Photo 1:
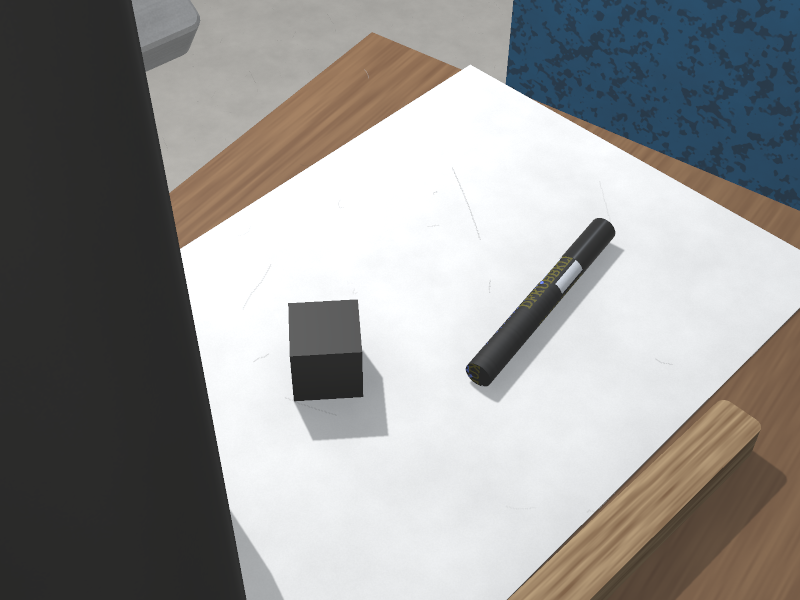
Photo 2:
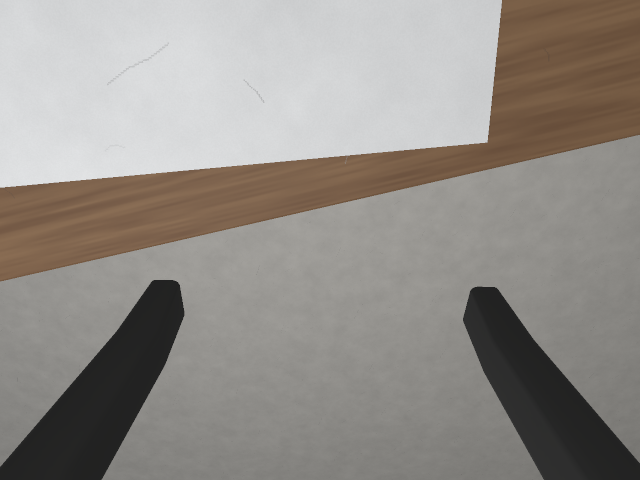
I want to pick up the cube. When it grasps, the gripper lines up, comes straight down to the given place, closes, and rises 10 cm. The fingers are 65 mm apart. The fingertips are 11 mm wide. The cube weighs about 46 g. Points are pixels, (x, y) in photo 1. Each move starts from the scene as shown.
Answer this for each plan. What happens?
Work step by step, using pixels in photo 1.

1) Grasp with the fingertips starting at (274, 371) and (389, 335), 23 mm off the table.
Way in: clear.
The fingers overlap it by 14 mm from their tips.
Width at the pads: 41 mm
Once gripped, the pads press on it about 15° from head-on.
Weight: about 46 g
Center of mass: (325, 350), 8 mm horizontally from the middle of where it's gripped
The pads can hold that.
Answer: It's held firmly, and lifts cleanly.

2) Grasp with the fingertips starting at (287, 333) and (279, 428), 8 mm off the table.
Way in: clear.
The fingers overlap it by 29 mm from their tips.
They only catch its edge, so the first finger pushes it aside.
Answer: A finger catches its edge, and pushes it aside.
